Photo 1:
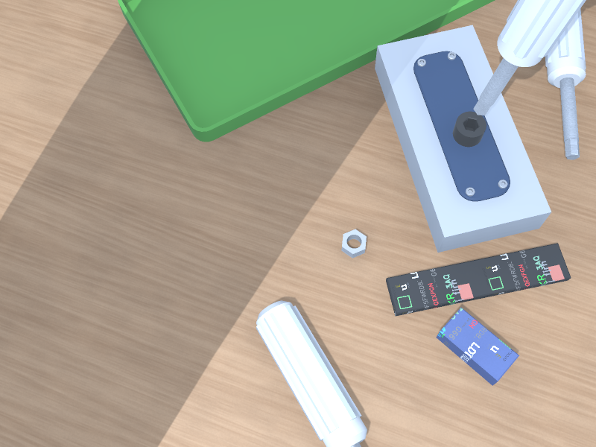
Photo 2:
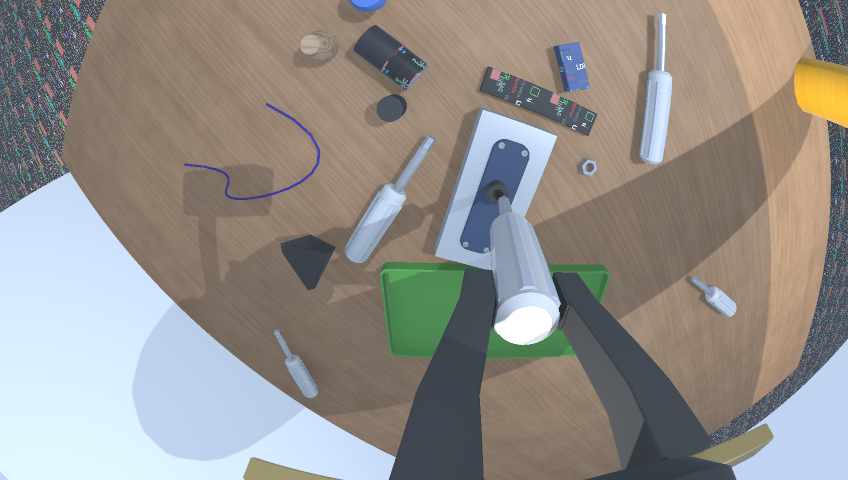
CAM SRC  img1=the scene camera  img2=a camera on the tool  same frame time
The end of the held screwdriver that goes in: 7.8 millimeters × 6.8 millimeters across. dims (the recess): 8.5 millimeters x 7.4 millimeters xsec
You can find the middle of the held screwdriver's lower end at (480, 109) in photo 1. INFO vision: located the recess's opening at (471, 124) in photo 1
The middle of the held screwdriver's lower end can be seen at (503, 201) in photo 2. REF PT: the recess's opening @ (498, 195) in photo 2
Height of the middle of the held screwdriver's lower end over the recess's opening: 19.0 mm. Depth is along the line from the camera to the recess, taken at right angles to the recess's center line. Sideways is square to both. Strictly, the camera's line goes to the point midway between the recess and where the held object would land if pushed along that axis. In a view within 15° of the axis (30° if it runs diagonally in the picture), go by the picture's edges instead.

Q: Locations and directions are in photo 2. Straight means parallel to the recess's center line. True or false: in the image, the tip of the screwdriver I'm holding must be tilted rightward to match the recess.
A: False

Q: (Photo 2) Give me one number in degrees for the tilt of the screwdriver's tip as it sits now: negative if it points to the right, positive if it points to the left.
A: -3°

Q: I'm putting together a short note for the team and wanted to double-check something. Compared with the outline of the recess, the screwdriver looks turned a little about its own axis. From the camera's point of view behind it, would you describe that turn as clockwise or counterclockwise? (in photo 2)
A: Counterclockwise

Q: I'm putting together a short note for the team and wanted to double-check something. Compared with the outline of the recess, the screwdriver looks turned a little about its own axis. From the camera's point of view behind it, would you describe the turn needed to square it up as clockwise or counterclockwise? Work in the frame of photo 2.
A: Clockwise

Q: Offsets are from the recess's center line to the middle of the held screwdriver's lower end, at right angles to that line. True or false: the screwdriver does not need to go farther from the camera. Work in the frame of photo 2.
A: False

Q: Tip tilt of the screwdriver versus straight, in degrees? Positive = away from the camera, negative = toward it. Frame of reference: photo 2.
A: +6°

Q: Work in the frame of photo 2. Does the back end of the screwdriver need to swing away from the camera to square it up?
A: Yes
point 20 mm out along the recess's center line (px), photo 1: (478, 103)
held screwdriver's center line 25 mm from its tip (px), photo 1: (497, 83)
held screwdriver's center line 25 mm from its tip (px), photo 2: (506, 213)
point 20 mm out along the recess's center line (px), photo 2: (502, 205)
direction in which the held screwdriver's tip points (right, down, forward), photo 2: [0.16, -0.40, 0.90]
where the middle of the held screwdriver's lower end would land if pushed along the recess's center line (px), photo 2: (499, 191)
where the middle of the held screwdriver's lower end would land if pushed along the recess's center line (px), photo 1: (473, 129)
